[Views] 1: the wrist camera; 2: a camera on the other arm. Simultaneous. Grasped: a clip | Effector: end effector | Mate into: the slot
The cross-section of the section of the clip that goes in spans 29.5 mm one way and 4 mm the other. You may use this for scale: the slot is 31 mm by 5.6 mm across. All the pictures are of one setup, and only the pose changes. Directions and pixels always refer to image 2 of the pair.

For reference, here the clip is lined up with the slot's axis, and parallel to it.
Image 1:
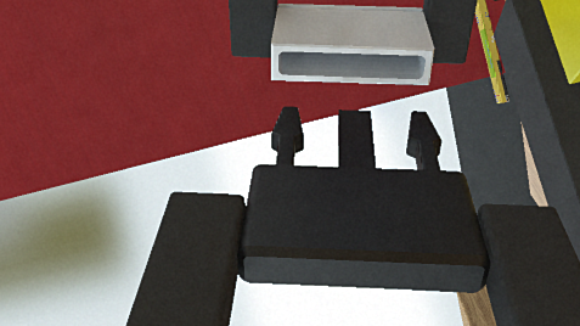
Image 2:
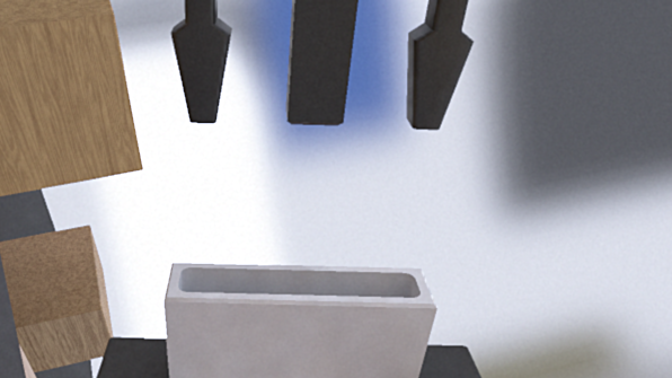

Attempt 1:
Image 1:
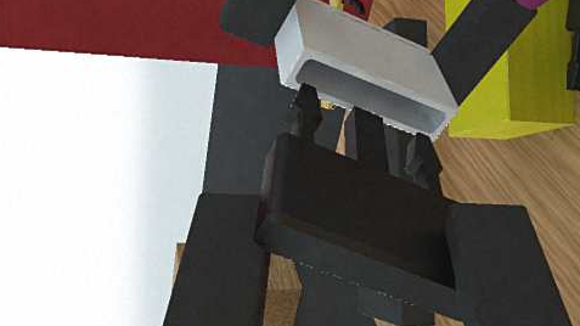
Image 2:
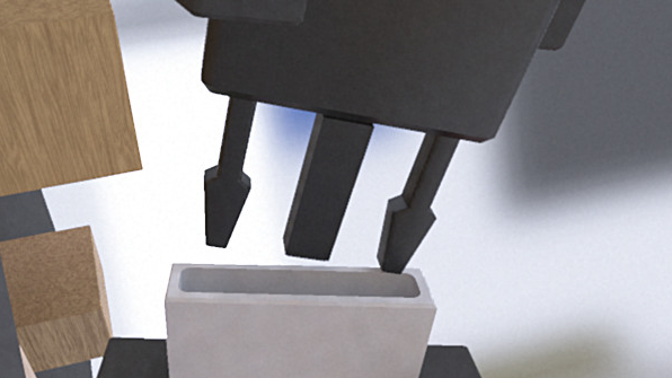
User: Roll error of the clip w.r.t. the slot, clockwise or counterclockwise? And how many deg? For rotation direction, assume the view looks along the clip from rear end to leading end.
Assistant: counterclockwise, 3°
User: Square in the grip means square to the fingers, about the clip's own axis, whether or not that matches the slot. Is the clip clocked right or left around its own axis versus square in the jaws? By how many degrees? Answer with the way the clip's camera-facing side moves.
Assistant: left, 24°
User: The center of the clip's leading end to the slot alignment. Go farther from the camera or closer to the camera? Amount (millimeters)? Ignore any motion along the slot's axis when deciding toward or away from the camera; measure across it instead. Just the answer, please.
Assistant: closer, 3 mm
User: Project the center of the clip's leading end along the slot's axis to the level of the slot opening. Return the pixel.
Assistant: (303, 267)
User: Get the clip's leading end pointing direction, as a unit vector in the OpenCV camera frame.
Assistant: [-0.19, 0.77, 0.61]
